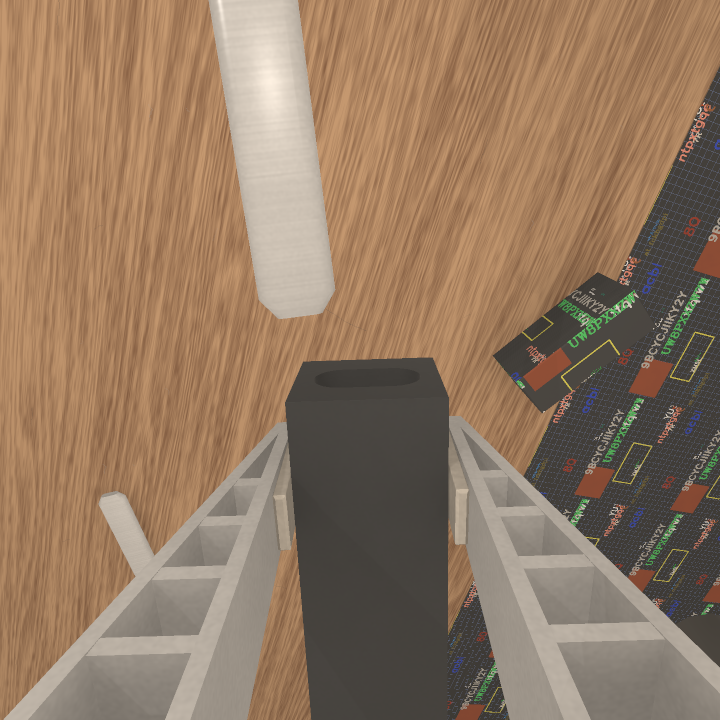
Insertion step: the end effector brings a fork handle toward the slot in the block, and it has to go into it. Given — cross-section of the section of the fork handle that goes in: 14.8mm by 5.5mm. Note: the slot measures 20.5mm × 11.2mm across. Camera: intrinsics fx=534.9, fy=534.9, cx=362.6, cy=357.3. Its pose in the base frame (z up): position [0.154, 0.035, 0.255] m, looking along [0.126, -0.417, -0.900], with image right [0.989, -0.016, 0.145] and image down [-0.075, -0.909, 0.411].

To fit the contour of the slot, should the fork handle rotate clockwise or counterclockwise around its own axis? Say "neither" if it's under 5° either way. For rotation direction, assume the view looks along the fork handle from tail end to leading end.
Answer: clockwise

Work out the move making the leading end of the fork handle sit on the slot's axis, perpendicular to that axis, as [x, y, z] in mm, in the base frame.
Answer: [11.8, 1.0, 6.3]

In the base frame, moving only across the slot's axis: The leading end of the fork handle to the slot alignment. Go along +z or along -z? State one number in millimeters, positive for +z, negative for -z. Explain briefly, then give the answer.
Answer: Move right ≈ 12.2 mm, along [1.00, 0.01, 0.07]
Move farther from the camera ≈ -5.5 mm, along [0.07, -0.16, -0.98]
z: 12.2 × 0.07 + -5.5 × -0.98 = 6.2 mm
Answer: 6.2

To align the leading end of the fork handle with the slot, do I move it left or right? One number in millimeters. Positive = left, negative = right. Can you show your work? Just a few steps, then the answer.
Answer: Leading end at [300, 315], slot at [367, 377]
Gap along the axis ≈ 11.7 mm
Pushed straight in, it lands at [304, 372]
Its miss has a component of 62.5 px left
Scale that way ≈ 5.11 px/mm
Offset = 62.5 / 5.11 = 12.2 mm
Answer: -12.2

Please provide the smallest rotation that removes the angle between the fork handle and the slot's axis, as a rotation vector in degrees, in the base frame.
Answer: [1, -1, -4]

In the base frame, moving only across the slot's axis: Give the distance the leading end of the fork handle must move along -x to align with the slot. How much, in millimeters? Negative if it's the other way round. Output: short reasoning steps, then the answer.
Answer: Move right ≈ 12.2 mm, along [1.00, 0.01, 0.07]
Move farther from the camera ≈ -5.5 mm, along [0.07, -0.16, -0.98]
x: 12.2 × 1.0 + -5.5 × 0.07 = 11.8 mm
Answer: -11.8

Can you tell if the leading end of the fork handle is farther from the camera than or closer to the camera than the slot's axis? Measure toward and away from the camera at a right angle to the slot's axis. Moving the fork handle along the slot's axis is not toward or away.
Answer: farther

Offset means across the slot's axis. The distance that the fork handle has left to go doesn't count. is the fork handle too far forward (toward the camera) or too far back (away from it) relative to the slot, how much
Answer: too far back, 5.5 mm

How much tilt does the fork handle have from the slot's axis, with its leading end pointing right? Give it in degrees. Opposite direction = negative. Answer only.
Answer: 4

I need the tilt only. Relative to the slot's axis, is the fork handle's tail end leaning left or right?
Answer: left
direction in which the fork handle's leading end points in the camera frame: [0.11, 0.96, 0.26]
